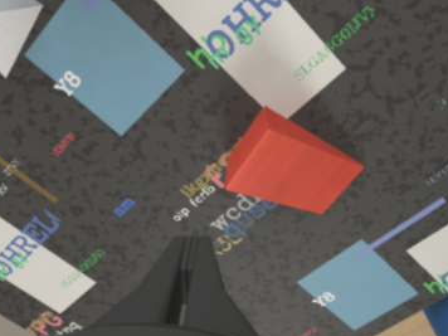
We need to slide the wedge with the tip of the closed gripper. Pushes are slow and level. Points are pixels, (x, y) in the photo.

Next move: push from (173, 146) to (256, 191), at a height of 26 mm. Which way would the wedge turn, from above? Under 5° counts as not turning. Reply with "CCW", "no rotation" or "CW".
CCW
